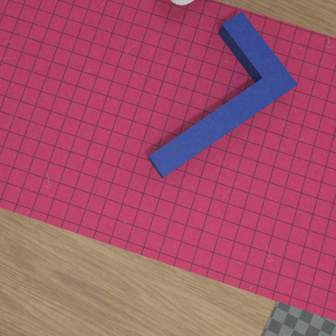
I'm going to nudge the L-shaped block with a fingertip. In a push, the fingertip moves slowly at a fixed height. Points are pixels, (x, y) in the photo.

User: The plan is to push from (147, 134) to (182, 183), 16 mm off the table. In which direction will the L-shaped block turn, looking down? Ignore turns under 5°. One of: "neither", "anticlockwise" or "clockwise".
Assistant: anticlockwise

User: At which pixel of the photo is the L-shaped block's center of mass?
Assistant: (230, 99)
